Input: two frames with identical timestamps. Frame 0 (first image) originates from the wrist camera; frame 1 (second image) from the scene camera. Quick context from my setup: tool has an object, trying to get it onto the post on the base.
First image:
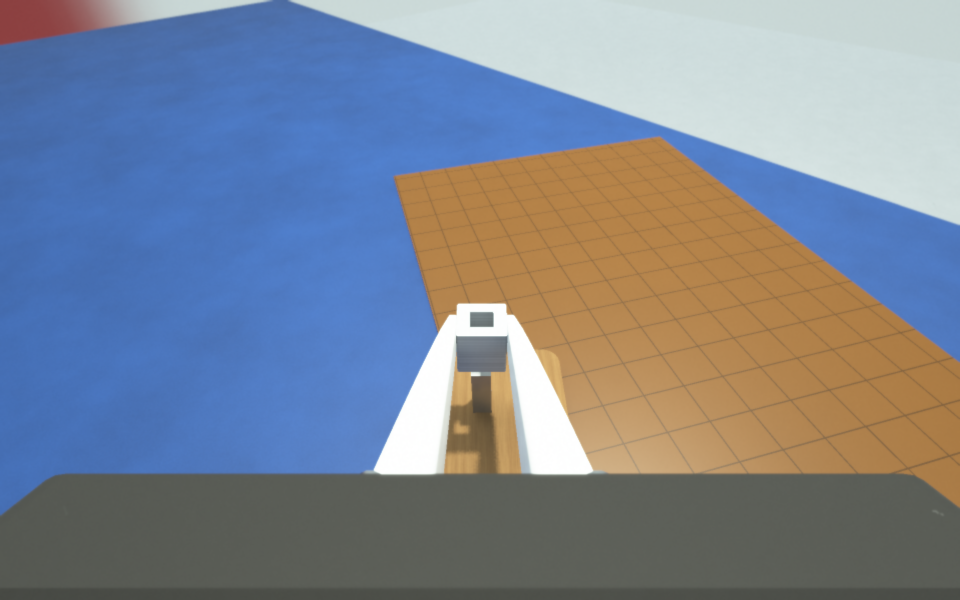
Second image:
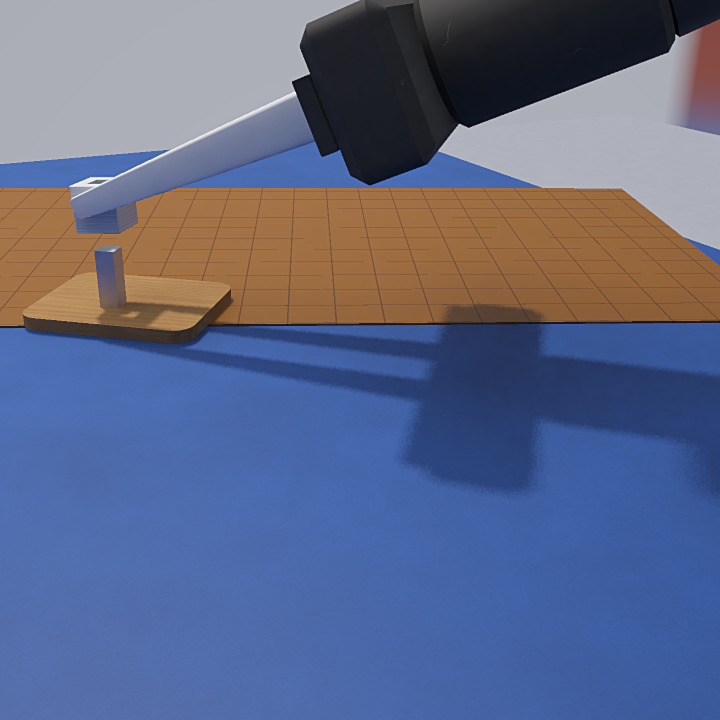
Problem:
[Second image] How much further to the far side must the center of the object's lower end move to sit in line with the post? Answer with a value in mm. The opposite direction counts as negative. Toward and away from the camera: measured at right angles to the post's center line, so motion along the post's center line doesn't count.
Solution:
-0.2
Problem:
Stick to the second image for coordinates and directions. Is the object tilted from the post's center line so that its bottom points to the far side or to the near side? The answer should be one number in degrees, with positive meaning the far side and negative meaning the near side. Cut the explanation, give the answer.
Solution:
-3
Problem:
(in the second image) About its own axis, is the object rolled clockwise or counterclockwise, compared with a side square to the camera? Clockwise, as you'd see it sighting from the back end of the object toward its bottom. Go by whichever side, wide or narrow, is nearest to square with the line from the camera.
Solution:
clockwise
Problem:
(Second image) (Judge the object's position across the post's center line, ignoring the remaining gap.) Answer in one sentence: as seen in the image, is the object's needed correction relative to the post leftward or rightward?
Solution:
Its needed correction is leftward.
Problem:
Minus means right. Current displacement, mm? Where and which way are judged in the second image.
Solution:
-0.8 mm
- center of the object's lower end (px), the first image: [481, 355]
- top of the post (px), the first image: [480, 368]
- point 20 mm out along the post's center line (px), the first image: [479, 332]
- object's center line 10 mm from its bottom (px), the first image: [481, 336]
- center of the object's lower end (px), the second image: [108, 228]
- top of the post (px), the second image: [108, 248]
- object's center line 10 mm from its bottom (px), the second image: [104, 202]
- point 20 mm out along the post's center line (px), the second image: [103, 198]
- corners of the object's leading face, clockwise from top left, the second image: [75, 233], [97, 222], [139, 222], [119, 234]
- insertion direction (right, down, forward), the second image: [-0.01, 0.91, 0.41]
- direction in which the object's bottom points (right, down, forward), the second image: [0.04, 0.93, 0.37]
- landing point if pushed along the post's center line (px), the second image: [110, 248]
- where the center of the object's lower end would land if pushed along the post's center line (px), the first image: [482, 369]
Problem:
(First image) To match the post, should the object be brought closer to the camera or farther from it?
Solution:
Farther
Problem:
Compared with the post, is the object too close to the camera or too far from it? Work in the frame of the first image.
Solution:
Too close
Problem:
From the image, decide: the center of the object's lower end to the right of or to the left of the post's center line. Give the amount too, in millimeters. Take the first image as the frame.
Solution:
0.5 mm right
